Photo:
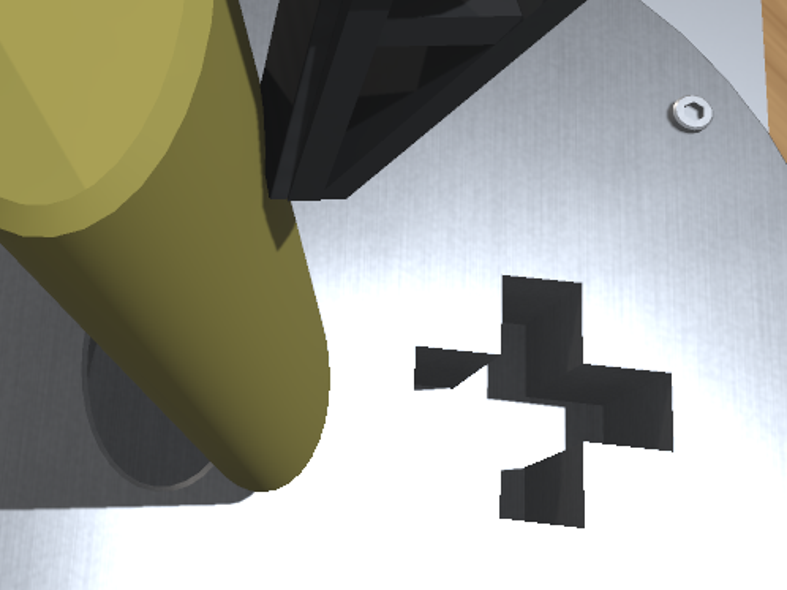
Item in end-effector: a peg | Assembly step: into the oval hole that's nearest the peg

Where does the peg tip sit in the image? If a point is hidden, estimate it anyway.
(255, 366)

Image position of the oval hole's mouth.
(166, 356)

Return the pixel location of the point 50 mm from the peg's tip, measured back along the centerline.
(189, 238)

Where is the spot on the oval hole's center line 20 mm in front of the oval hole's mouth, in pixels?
(177, 317)

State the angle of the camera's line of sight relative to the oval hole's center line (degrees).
13.1°

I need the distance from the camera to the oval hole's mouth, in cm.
16.6 cm

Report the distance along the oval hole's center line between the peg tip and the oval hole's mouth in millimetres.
Hard to tell from nearly end-on: about 0 to 13 mm. A look from the side would help.

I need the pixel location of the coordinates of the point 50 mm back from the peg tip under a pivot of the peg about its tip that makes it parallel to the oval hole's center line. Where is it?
(330, 238)

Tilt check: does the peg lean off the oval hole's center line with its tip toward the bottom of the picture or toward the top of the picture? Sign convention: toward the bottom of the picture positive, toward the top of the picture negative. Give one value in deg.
0.8

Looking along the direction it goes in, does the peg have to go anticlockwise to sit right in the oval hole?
No

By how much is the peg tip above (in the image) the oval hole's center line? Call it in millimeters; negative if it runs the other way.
-4

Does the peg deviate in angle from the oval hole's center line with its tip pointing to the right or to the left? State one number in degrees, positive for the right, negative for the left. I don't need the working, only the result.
13.3

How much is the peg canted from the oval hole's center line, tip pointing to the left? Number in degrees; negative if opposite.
-13.3
